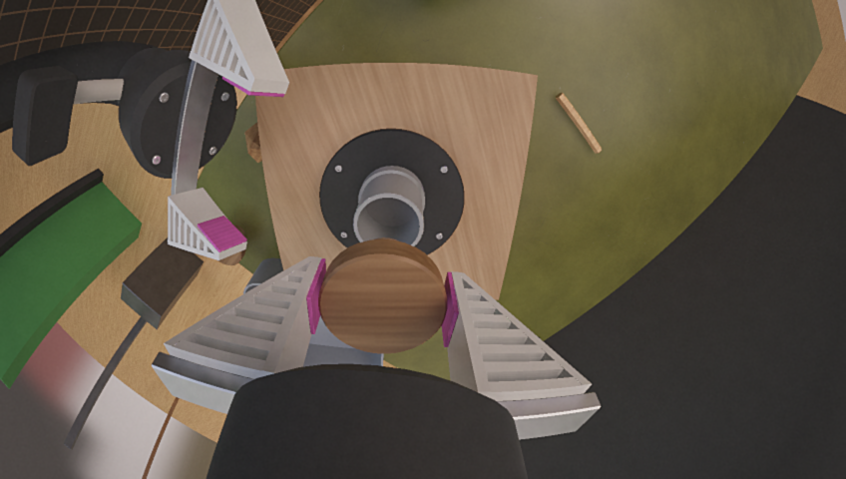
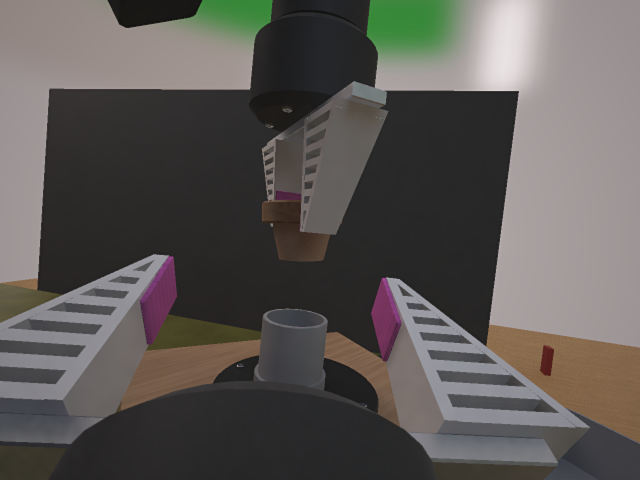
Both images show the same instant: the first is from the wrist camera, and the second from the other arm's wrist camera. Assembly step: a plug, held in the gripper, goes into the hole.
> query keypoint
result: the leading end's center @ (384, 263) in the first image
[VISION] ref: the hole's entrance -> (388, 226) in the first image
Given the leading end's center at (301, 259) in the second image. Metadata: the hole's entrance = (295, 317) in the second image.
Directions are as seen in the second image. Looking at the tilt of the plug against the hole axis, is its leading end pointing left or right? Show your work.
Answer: Leading end at (301, 259)
10 mm back along its center line: (301, 242)
If it were straight, that would be at (303, 242)
The difference has a component of 1.3 px left
At about 1.71 px/mm, that's 1.3 / 1.71 = 0.8 mm
Its tail end leans asin(0.8 / 10) = 5° that way, so its leading end points right
Answer: right
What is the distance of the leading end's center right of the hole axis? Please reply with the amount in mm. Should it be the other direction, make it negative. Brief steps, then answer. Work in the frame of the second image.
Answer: Leading end at (301, 259), hole at (295, 317)
Gap along the axis ≈ 34.8 mm
Pushed straight in, it lands at (295, 317)
Its miss has a component of 0.0 px left
Scale that way ≈ 1.69 px/mm
Offset = 0.0 / 1.69 = 0.0 mm
Answer: 0.0
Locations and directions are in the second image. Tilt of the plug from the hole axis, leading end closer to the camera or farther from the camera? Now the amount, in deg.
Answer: closer, 1°
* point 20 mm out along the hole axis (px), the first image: (385, 246)
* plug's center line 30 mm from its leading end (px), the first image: (382, 307)
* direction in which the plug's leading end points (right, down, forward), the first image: [-0.09, -0.46, 0.88]
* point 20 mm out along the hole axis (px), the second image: (298, 284)
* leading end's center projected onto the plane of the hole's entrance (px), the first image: (388, 226)
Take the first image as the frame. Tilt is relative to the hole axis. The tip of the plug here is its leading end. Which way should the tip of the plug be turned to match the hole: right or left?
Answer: Right
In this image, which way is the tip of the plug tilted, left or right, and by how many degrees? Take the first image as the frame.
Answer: Left, 2 degrees
